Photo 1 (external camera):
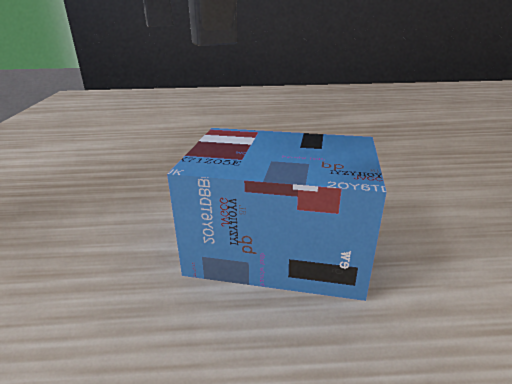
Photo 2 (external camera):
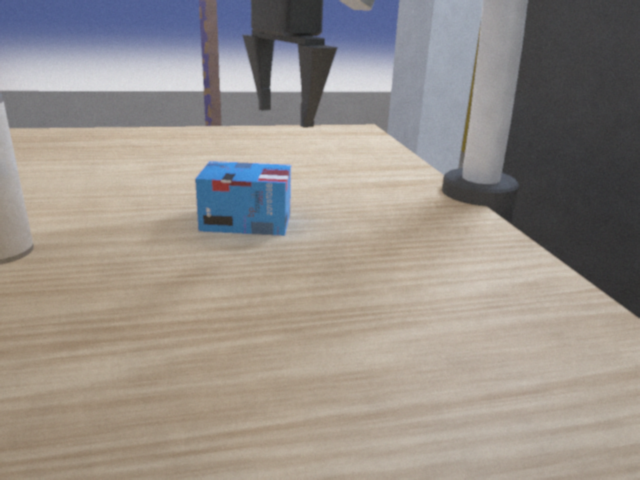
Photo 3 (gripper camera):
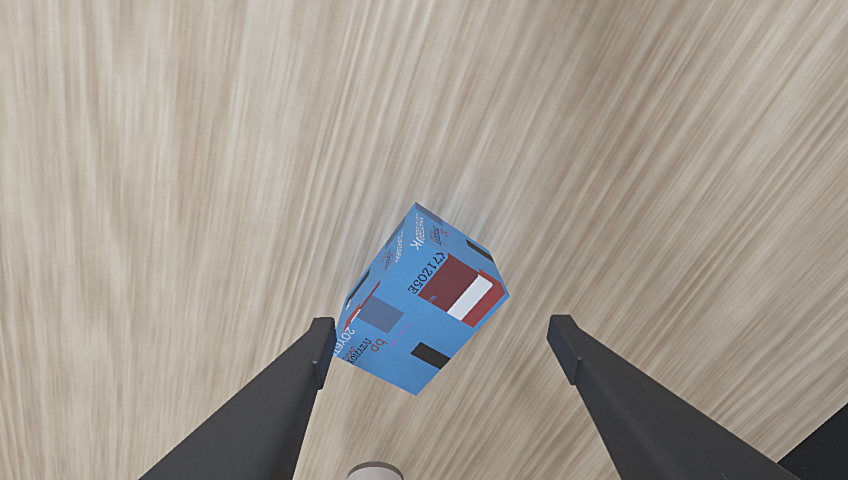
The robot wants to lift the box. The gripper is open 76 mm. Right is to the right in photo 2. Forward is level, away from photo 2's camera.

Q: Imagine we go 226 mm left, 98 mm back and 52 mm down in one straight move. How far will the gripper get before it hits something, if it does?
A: About 225 mm
